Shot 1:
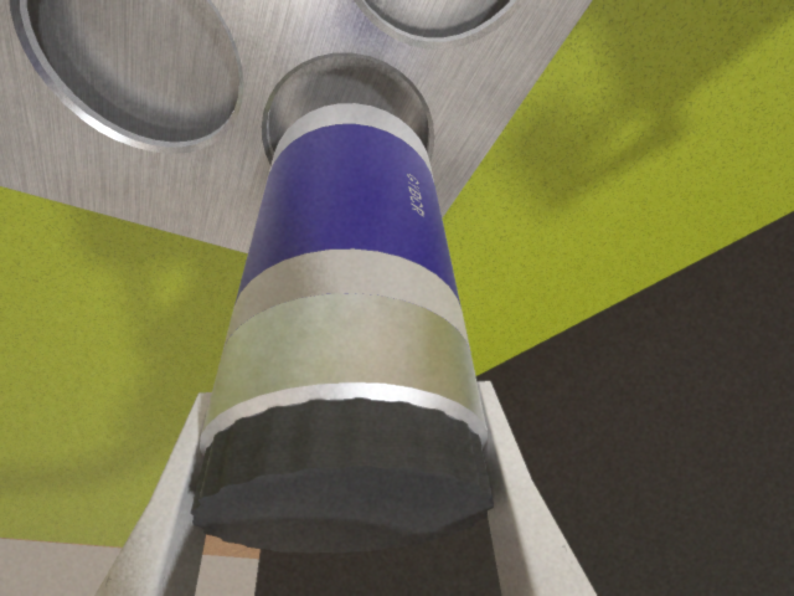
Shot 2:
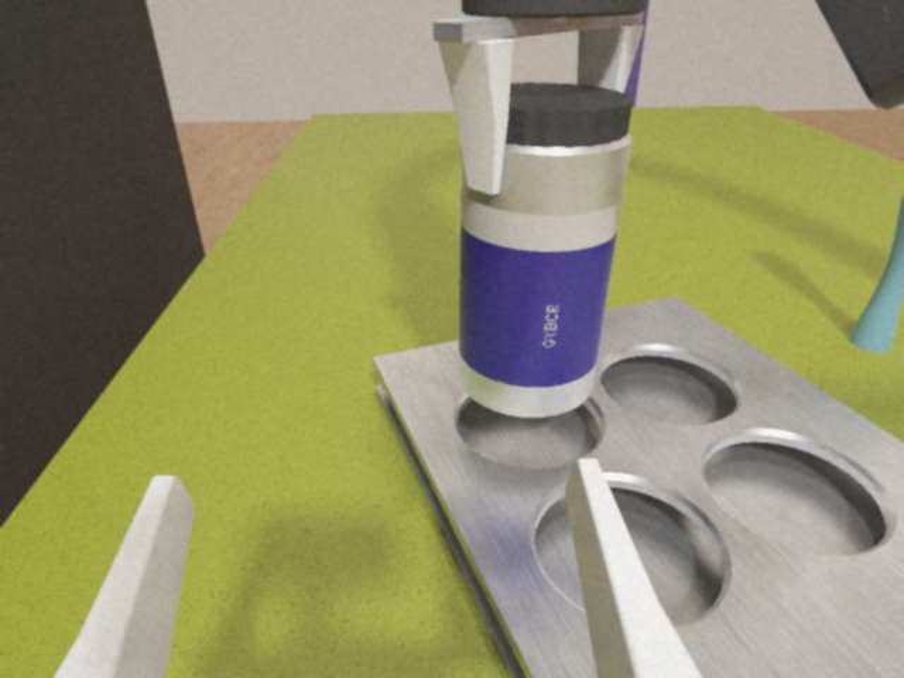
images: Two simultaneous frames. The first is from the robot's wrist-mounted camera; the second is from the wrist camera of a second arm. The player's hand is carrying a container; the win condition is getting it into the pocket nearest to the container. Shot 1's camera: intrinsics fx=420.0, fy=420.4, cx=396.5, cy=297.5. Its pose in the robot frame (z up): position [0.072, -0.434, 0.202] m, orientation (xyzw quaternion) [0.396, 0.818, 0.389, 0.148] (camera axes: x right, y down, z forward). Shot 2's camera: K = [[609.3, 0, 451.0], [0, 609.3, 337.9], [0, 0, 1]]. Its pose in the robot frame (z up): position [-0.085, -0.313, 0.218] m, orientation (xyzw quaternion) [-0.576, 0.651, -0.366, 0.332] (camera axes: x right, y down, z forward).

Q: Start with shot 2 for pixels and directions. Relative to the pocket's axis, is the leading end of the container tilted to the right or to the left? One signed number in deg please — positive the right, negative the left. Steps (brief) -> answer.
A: Leading end at [524, 378]
50 mm back along its center line: [532, 285]
If it were straight, that would be at [530, 285]
The difference has a component of 2.0 px to the right
At about 2.26 px/mm, that's 2.0 / 2.26 = 0.9 mm
Its tail end leans asin(0.9 / 50) = 1° that way, so its leading end points to the left
Answer: -1
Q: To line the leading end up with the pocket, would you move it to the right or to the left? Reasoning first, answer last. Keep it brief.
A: Leading end at [524, 378], pocket at [528, 416]
Gap along the axis ≈ 22.6 mm
Pushed straight in, it lands at [522, 415]
Its miss has a component of 6.2 px to the left
Scale that way ≈ 1.99 px/mm
Offset = 6.2 / 1.99 = 3.1 mm
Answer: Right
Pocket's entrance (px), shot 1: [349, 145]
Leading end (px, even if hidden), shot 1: [353, 180]
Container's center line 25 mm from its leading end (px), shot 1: [352, 216]
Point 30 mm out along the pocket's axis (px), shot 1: [349, 184]
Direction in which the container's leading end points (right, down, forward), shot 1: [-0.06, -0.74, 0.67]
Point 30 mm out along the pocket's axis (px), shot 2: [532, 366]
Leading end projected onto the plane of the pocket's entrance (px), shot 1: [353, 151]
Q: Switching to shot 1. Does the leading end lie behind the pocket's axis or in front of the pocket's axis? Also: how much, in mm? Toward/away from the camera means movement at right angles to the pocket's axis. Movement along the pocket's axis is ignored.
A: Behind, 2.8 mm
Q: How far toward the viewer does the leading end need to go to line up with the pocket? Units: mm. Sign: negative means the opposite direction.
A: 2.8
